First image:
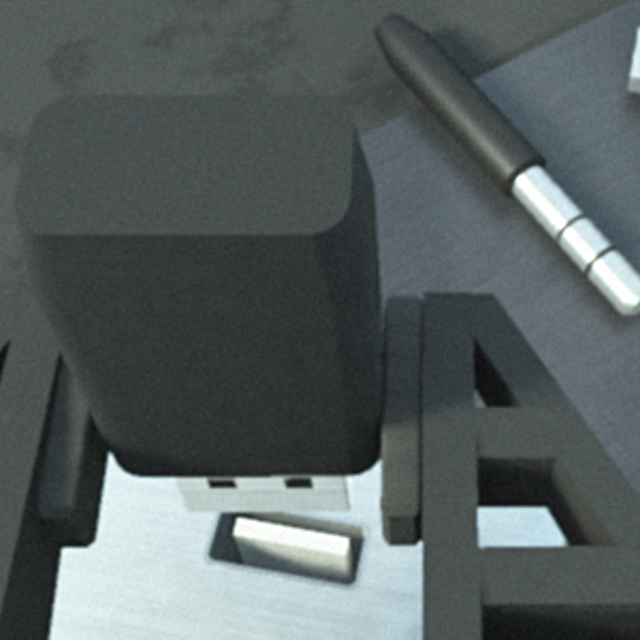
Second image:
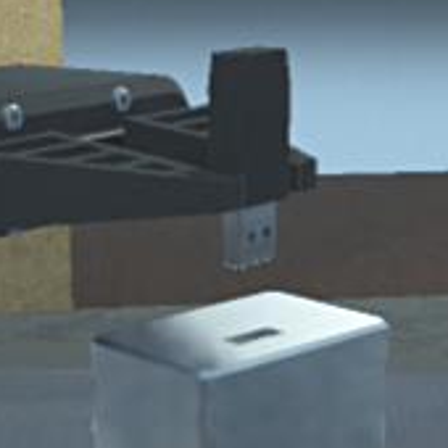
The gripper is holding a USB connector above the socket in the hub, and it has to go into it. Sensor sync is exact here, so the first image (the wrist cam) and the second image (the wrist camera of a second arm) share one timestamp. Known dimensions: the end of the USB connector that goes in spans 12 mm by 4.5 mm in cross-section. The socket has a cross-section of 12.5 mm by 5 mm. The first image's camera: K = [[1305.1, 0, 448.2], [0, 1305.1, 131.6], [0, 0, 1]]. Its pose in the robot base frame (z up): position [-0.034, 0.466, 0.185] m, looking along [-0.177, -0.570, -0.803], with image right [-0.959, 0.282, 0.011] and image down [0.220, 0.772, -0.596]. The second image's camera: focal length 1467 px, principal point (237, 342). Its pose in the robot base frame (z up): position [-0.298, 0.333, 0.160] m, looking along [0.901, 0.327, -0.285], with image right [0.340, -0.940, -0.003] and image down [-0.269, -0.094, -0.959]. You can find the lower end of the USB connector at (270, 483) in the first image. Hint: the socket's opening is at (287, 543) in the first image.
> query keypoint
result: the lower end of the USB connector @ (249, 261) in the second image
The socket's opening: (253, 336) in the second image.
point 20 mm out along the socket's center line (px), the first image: (262, 446)
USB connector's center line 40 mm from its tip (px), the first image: (190, 173)
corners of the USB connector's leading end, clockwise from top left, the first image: (192, 454), (353, 454), (351, 512), (185, 513)
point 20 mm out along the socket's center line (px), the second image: (253, 238)
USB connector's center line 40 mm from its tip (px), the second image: (249, 55)
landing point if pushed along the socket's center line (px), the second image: (249, 335)
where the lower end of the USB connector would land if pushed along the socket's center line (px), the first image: (288, 553)

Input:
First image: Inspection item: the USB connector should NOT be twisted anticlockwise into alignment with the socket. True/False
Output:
True

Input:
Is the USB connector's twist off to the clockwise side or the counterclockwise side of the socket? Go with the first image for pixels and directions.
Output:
counterclockwise

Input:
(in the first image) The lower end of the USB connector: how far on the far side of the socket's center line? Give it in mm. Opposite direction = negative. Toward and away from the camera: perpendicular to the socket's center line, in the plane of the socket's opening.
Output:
-0.8

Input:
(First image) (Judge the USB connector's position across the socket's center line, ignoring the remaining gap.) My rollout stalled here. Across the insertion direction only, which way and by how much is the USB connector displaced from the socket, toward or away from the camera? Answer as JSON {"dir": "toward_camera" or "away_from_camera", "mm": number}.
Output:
{"dir": "toward_camera", "mm": 0.8}

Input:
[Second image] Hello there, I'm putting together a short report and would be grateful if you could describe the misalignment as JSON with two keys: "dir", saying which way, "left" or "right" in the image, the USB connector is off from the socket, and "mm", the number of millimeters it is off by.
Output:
{"dir": "left", "mm": 0.8}

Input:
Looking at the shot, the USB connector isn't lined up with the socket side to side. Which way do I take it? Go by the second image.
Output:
Right
